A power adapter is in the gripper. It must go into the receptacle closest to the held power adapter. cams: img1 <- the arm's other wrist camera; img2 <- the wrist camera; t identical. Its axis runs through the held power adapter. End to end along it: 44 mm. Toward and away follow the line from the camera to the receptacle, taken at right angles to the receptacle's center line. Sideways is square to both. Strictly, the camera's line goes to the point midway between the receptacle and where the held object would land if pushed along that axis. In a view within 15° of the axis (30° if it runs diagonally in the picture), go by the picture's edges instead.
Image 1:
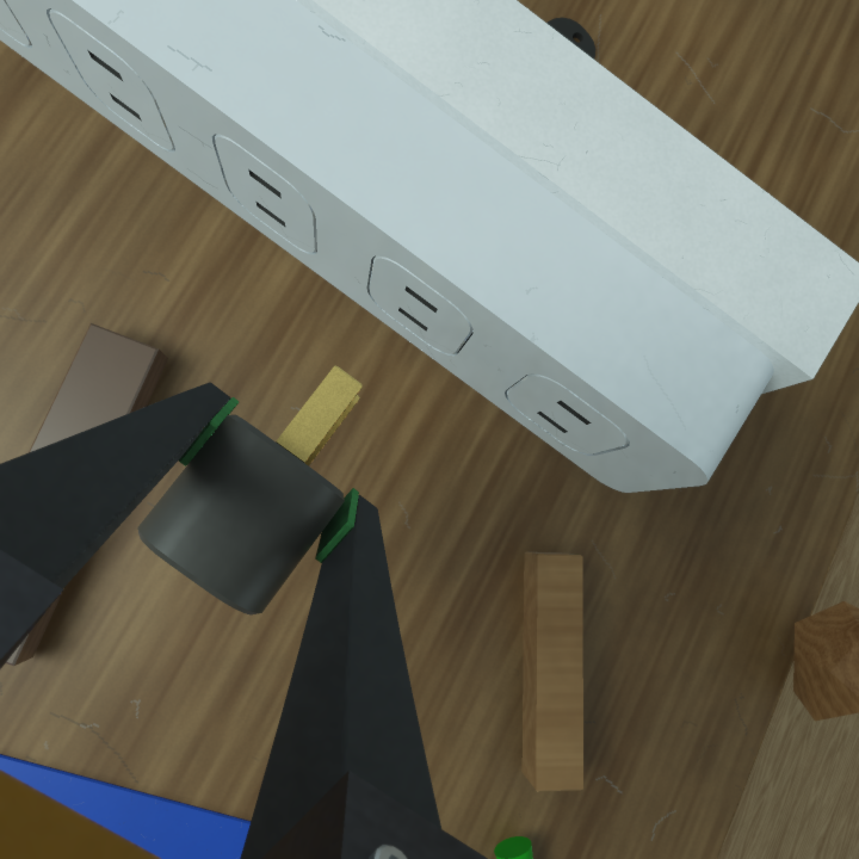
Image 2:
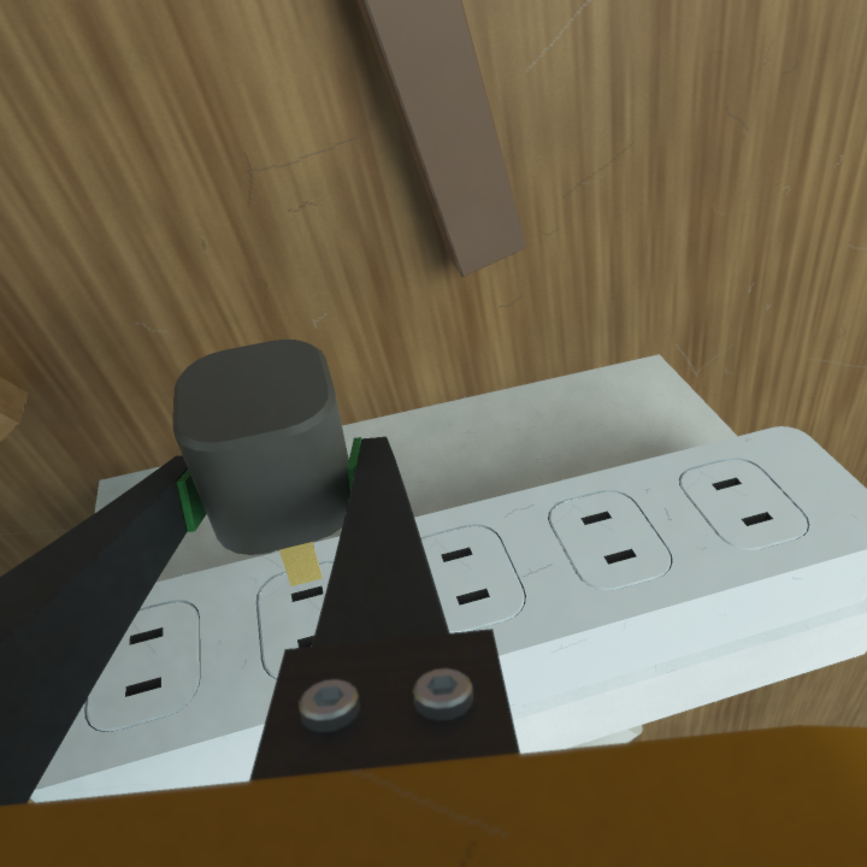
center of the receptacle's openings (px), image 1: (416, 309)
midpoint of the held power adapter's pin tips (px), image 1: (348, 382)
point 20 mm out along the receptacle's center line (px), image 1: (357, 388)
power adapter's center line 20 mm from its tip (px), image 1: (284, 465)
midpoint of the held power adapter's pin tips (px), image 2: (302, 557)
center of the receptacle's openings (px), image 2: (310, 616)
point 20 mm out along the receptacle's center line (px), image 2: (292, 560)
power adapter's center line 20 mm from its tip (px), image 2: (282, 488)
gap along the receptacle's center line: 19.9 mm
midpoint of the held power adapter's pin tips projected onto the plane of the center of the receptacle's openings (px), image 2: (319, 612)
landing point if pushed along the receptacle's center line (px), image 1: (408, 304)

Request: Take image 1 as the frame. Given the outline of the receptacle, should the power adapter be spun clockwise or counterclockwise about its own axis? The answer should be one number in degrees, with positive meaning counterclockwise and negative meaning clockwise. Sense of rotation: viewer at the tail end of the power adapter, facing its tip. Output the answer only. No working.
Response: 0.0

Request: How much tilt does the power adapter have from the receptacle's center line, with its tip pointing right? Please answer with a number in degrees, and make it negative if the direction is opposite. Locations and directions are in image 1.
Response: 0.1

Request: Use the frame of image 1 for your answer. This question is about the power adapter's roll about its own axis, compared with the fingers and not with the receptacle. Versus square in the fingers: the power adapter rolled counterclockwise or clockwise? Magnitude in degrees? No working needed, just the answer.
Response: 11.1° counterclockwise

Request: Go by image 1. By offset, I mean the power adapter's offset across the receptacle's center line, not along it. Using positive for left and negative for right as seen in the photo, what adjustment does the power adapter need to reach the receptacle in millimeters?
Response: -2.1 mm

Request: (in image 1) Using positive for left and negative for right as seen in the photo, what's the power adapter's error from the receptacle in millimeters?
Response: +2.1 mm
